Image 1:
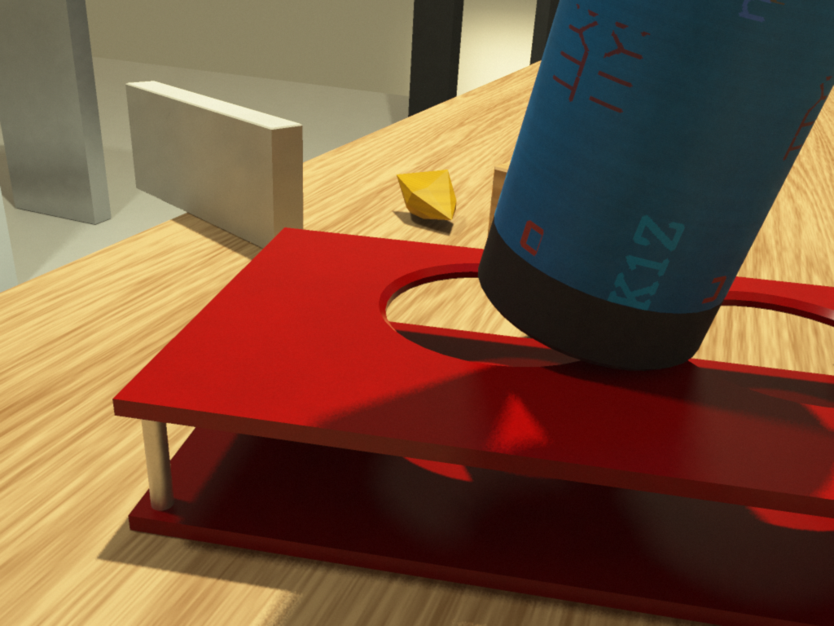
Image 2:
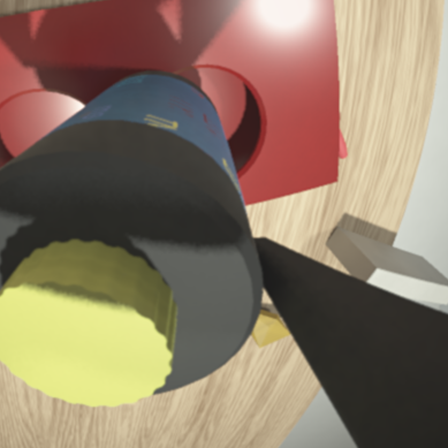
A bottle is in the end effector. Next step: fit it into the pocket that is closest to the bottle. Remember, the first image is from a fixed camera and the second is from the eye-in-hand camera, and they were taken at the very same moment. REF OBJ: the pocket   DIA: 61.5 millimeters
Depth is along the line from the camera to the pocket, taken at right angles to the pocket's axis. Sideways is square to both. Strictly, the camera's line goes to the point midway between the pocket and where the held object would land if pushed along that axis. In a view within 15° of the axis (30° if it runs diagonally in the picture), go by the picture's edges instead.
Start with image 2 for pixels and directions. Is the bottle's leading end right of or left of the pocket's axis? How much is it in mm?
19.8 mm left
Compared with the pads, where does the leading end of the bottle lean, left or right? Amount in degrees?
11° right
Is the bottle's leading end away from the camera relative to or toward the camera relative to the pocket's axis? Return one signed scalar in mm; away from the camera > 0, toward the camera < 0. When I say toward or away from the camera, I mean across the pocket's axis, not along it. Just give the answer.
-11.6
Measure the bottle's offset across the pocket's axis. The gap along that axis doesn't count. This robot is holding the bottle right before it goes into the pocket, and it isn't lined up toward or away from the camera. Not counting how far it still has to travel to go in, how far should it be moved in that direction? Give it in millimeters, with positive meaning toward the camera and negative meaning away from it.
-11.6 mm
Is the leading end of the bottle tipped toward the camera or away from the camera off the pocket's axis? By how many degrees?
8° away
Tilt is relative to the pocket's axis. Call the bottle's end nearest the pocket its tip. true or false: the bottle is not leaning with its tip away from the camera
false
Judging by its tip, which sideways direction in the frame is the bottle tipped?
Right
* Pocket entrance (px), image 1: (498, 307)
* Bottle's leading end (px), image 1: (585, 305)
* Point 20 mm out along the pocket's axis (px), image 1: (506, 238)
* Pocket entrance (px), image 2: (202, 132)
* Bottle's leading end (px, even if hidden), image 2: (155, 135)
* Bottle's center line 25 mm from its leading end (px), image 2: (149, 152)
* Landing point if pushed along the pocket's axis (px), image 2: (154, 131)
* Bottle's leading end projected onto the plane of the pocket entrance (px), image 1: (582, 324)
